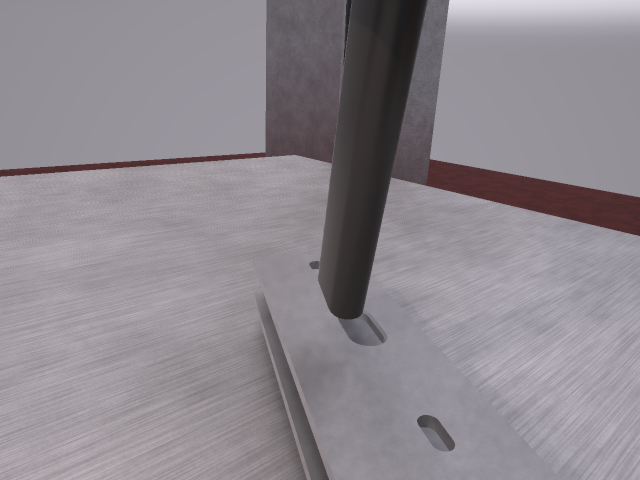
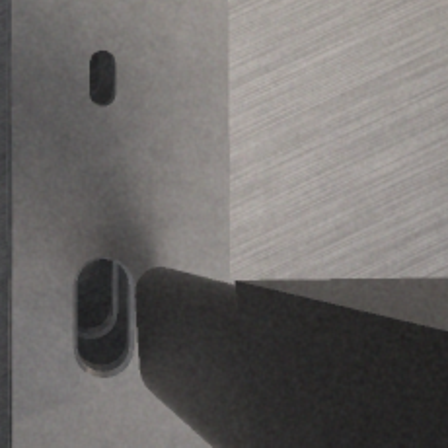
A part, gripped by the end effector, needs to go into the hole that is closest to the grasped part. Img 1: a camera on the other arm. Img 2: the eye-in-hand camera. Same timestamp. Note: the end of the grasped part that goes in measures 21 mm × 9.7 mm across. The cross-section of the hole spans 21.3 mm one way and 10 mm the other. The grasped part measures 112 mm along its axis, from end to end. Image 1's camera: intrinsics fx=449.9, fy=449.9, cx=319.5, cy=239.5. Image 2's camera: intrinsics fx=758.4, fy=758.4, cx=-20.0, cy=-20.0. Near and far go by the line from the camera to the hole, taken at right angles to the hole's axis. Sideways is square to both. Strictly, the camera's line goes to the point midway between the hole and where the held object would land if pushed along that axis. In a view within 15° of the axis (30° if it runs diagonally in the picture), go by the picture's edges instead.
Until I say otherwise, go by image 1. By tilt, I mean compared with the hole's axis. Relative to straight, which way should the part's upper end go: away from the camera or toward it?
Its upper end should go away from the camera.
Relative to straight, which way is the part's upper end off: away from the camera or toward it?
Its upper end is off toward the camera.
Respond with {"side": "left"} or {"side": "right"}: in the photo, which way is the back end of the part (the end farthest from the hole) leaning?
{"side": "right"}
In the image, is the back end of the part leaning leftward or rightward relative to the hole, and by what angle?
Rightward, 5°
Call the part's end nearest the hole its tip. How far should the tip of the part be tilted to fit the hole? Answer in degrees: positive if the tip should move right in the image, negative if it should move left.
+5°
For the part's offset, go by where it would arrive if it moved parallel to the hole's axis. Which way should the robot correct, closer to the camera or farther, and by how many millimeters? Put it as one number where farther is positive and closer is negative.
+5.7 mm
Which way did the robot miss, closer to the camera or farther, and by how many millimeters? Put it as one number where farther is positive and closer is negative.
-5.7 mm
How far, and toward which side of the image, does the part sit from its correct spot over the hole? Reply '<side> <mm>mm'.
left 6.6mm
